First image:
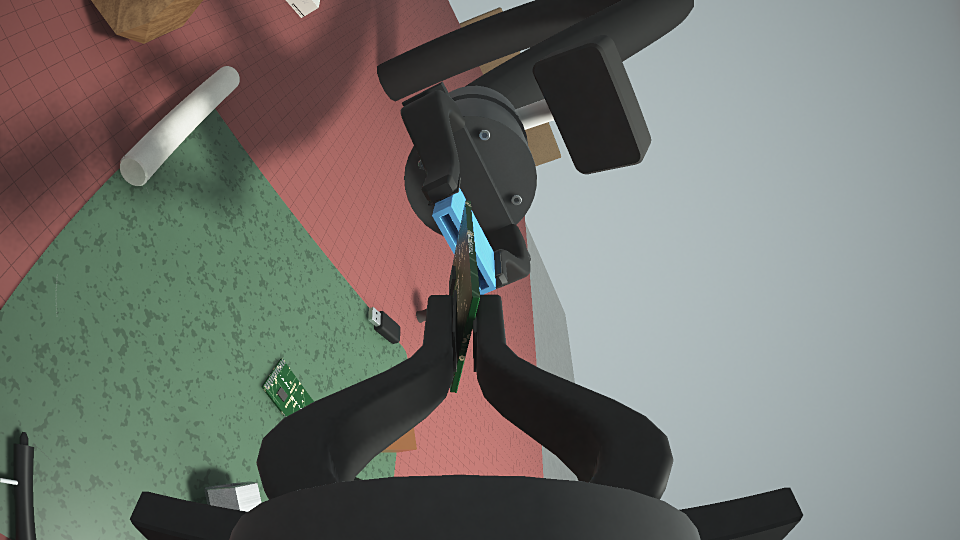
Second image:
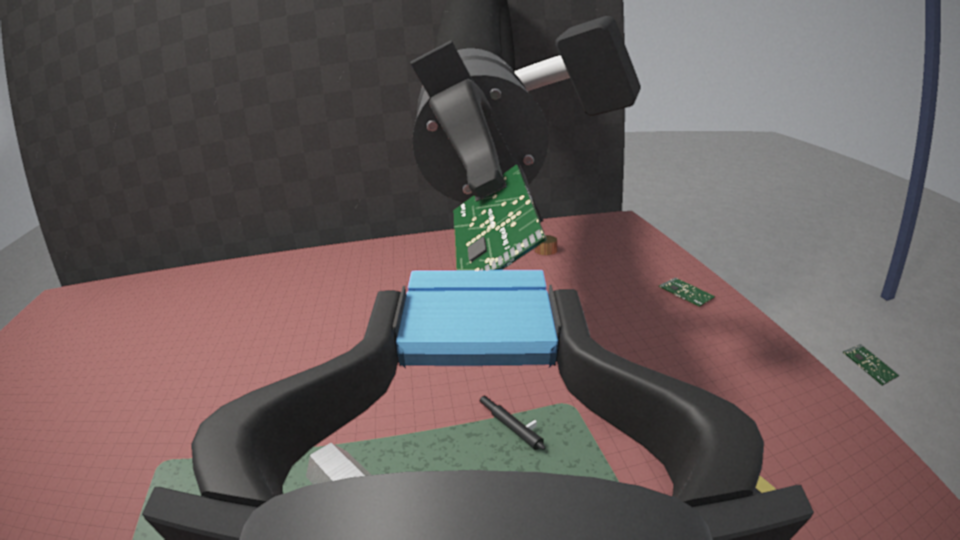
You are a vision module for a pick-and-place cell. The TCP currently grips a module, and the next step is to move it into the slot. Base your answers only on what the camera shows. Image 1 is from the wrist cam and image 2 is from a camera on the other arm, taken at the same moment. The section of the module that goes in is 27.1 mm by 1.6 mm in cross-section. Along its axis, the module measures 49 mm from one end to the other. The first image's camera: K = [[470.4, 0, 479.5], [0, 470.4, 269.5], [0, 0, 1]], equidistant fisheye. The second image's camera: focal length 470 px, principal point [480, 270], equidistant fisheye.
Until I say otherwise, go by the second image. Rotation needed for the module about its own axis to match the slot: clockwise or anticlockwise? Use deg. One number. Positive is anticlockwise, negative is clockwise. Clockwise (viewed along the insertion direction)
37
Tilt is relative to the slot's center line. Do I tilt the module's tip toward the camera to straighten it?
Yes.
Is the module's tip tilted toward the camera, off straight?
No.
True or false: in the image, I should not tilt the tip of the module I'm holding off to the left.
False
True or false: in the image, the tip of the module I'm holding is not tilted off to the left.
True
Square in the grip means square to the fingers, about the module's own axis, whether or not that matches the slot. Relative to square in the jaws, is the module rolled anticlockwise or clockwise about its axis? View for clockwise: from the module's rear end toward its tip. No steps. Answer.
Clockwise
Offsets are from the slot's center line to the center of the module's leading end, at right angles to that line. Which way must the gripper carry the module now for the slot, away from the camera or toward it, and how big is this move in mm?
Away from the camera, 1.1 mm.
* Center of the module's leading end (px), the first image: [459, 241]
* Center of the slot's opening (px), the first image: [465, 253]
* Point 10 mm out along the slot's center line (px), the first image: [464, 268]
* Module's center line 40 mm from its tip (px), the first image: [462, 323]
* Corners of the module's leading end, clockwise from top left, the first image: [465, 199], [470, 200], [454, 280], [449, 279]
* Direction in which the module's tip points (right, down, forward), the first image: [-0.06, -0.51, 0.86]
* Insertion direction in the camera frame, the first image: [0.00, -0.47, 0.88]
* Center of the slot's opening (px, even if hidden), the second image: [477, 282]
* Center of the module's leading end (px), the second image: [501, 268]
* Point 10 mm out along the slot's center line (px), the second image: [477, 261]
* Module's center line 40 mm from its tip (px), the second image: [488, 200]
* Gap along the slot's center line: 4.3 mm
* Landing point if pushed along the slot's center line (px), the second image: [502, 277]
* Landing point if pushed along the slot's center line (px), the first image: [460, 235]
